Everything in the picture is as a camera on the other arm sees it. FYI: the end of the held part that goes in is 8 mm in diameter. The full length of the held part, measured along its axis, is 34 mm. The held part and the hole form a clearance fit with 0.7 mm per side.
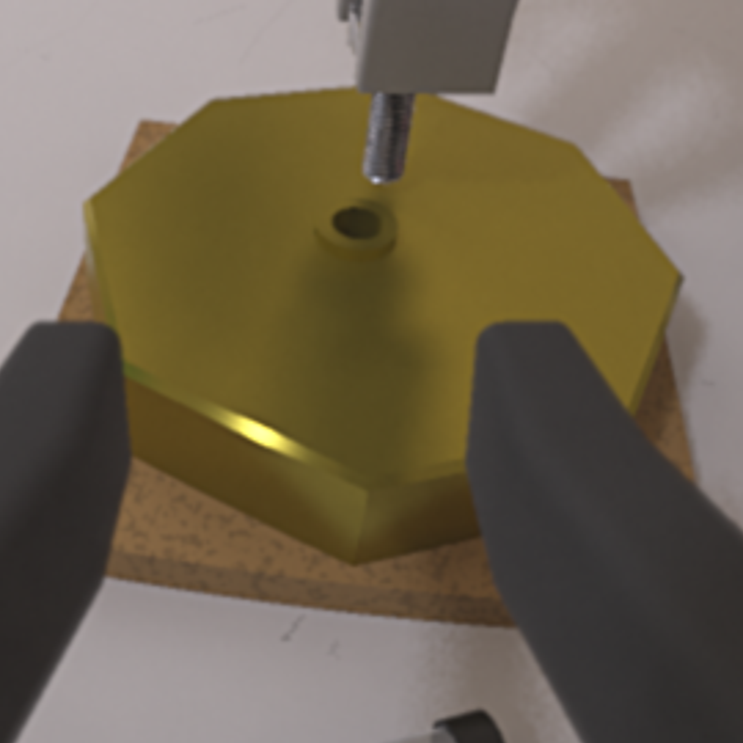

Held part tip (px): [382, 172]
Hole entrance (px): [357, 222]
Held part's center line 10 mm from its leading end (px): [389, 128]
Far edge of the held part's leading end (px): [384, 160]
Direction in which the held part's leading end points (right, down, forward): [-0.07, 0.81, 0.58]
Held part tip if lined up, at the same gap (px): [357, 218]
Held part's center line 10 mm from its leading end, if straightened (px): [389, 128]
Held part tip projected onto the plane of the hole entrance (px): [382, 176]
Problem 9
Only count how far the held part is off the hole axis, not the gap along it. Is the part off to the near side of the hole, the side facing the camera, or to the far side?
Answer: far
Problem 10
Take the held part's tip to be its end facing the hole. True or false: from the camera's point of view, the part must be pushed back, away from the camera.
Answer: False
